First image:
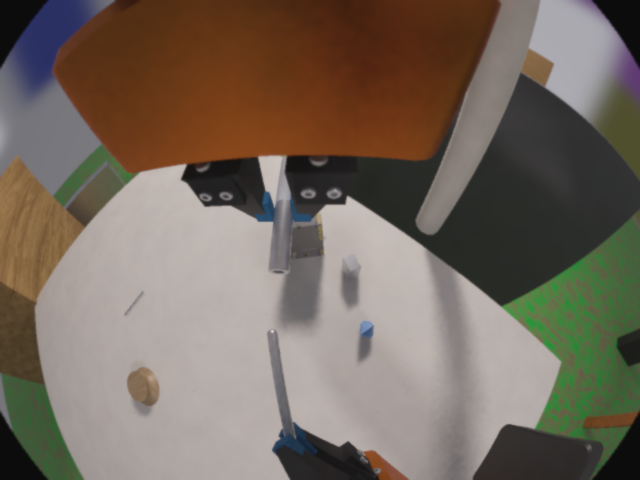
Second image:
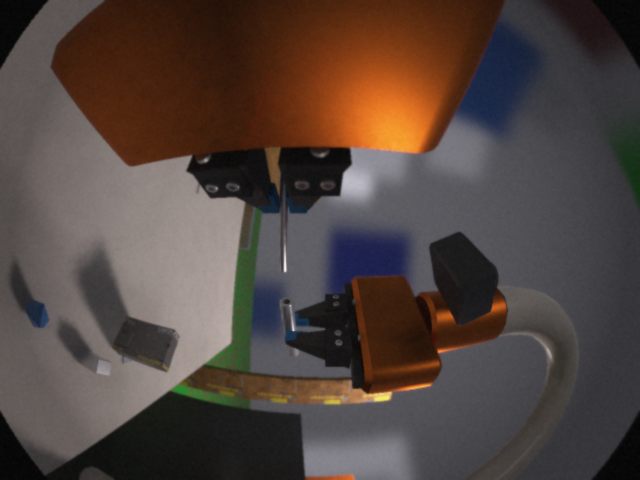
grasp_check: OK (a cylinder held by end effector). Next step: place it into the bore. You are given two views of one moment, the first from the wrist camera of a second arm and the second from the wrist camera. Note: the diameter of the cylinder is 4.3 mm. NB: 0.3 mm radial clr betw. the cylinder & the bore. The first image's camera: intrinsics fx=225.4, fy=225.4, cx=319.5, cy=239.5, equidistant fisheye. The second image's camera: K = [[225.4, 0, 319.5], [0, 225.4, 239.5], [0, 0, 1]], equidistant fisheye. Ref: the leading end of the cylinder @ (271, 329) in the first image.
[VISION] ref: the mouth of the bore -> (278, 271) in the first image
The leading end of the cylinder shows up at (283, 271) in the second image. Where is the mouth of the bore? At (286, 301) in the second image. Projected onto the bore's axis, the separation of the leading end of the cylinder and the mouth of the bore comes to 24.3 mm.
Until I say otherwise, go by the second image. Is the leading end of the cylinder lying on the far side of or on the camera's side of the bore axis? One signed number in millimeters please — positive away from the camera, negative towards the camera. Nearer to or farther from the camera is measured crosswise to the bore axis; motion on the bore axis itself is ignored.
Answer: 1.6

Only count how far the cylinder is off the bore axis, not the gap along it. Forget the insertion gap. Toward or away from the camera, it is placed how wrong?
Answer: Too far away from the camera
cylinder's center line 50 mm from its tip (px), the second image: (283, 198)

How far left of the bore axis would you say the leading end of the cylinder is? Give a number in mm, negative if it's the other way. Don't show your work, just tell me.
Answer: -0.2

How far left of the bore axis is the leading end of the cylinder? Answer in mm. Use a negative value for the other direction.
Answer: -0.2
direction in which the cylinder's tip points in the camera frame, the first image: [-0.18, -0.85, 0.50]
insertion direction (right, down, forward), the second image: [-0.01, 0.87, 0.49]
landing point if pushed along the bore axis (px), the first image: (275, 271)
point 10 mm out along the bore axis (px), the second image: (285, 290)

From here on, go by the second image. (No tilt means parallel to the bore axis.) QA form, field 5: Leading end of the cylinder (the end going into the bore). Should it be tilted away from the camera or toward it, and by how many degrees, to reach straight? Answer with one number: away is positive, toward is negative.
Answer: -11.8°

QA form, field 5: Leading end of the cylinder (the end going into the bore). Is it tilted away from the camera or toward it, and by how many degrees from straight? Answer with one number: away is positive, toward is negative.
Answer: 11.8°

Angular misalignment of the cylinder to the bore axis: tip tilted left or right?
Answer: left

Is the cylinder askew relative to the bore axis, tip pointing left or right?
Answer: left
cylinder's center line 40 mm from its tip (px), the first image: (287, 425)
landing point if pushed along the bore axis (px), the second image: (286, 299)
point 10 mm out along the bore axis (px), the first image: (277, 295)
